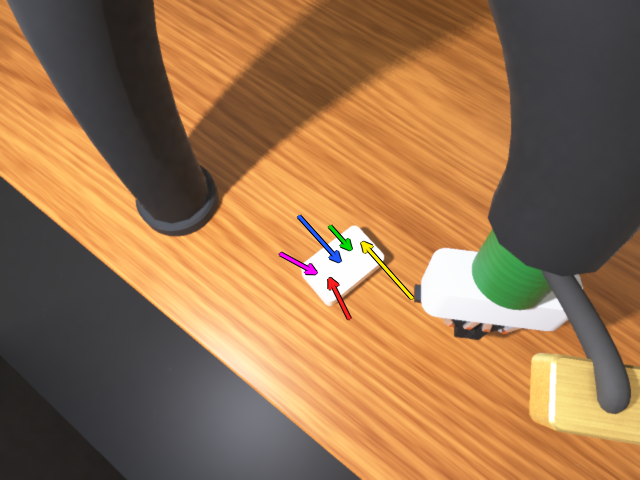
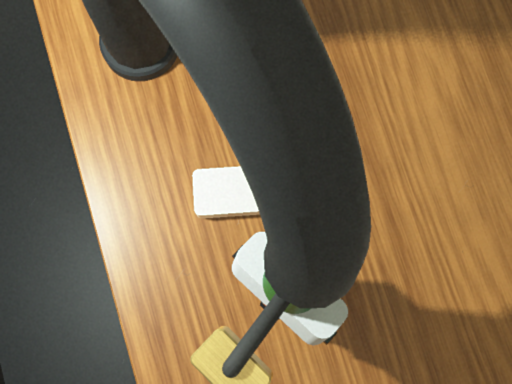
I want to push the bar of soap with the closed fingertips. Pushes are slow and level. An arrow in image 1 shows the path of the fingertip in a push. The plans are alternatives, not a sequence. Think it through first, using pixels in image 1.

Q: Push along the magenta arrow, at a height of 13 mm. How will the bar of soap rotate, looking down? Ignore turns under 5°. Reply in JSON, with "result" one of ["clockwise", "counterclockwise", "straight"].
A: Center of mass: (342, 265)
Path: (281, 254) to (315, 272)
Looking along the push, its line passes 22 mm right of the center of mass.
Pushing on the right turns it counterclockwise.
Answer: {"result": "counterclockwise"}

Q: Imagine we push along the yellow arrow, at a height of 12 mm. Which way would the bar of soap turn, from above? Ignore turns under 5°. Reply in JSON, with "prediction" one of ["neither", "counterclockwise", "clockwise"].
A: Center of mass: (342, 265)
Path: (411, 297) to (363, 243)
Looking along the push, its line passes 34 mm right of the center of mass.
Pushing on the right turns it counterclockwise.
Answer: {"prediction": "counterclockwise"}
